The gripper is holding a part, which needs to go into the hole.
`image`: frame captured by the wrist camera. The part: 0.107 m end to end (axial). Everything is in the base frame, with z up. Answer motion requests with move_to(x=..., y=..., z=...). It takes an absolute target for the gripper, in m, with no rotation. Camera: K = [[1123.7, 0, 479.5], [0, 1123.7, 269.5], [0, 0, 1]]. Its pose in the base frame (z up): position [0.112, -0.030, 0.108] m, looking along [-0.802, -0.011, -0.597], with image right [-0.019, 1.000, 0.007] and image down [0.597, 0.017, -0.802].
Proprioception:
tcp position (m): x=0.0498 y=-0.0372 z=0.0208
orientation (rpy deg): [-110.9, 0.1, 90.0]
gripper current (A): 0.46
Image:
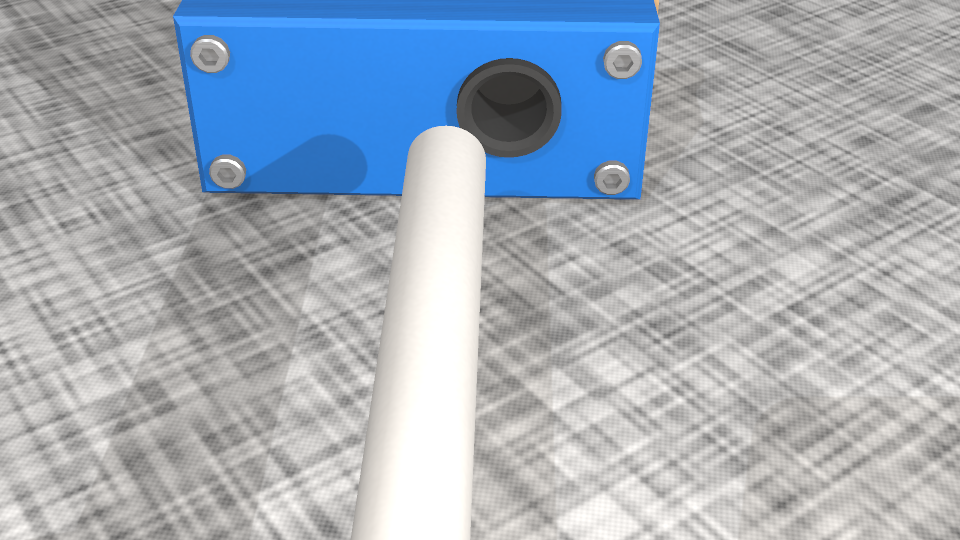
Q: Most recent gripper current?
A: 0.46 A

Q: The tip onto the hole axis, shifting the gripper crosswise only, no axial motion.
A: move_to(x=0.0498, y=-0.0280, z=0.0182)
